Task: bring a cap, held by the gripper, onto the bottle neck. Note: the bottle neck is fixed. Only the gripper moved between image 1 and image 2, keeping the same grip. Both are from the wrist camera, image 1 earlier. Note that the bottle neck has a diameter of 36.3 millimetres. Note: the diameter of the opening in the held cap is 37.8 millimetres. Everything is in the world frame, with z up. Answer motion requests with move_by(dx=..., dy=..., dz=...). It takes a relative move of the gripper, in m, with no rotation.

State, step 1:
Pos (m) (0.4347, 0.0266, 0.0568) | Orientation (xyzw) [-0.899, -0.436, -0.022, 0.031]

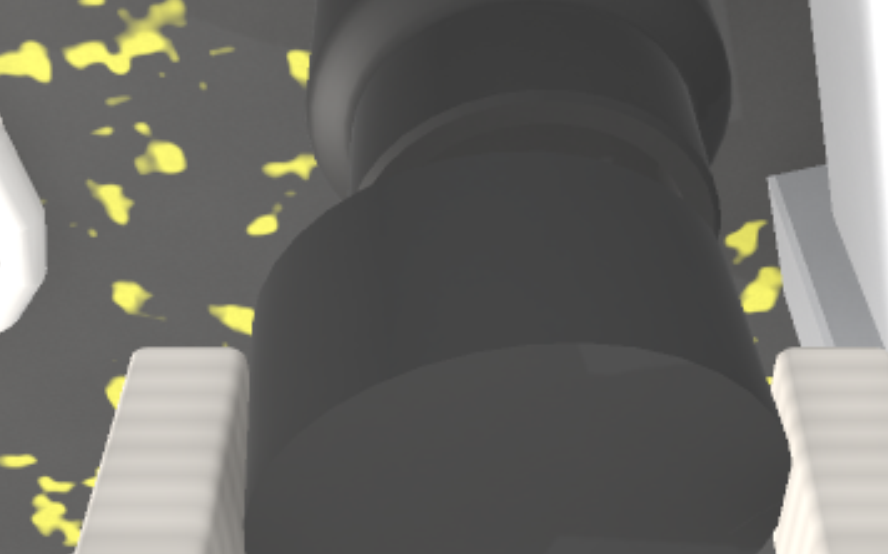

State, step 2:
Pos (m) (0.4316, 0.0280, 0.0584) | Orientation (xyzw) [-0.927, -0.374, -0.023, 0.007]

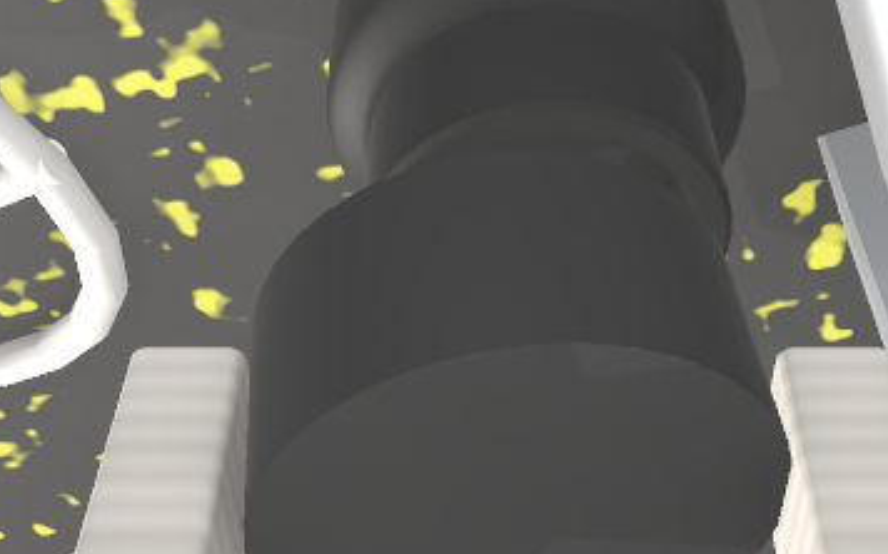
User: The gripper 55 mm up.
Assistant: move_by(dx=0.0000, dy=0.0000, dz=0.0550)
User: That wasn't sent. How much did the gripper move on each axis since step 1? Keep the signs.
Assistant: (-0.0031, 0.0014, 0.0016)
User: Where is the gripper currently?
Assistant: (0.4316, 0.0280, 0.0584)
